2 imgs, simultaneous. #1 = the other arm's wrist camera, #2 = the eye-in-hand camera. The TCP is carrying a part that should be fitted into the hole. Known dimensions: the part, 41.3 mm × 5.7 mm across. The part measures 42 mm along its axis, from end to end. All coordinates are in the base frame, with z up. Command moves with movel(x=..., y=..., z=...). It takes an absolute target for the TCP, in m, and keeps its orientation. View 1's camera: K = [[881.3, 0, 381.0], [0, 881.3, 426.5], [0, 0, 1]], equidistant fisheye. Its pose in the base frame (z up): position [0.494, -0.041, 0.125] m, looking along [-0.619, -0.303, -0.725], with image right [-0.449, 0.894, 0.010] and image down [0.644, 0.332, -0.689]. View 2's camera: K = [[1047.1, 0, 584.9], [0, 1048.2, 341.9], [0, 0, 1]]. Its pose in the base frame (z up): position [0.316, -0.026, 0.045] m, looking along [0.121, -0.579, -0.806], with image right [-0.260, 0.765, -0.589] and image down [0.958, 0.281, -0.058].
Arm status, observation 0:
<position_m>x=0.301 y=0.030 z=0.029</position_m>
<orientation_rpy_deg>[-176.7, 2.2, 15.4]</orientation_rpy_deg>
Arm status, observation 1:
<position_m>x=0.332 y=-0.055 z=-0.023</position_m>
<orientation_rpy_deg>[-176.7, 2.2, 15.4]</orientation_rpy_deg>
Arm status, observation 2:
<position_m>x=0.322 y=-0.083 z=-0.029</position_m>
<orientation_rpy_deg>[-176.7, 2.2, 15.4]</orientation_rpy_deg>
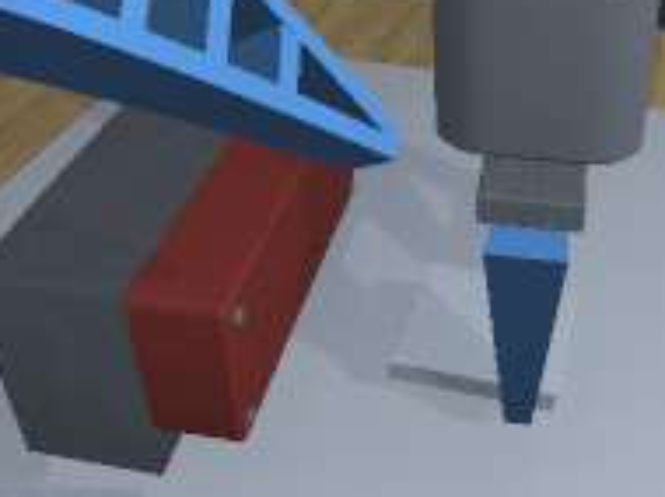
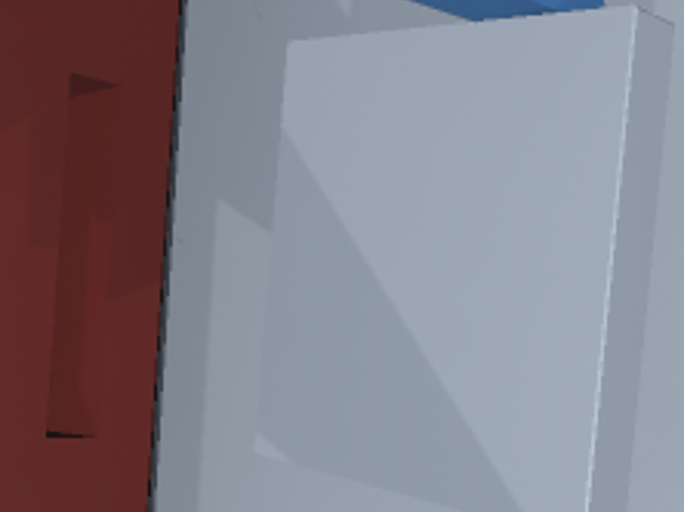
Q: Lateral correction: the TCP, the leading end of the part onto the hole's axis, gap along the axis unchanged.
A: movel(x=0.322, y=-0.083, z=-0.024)
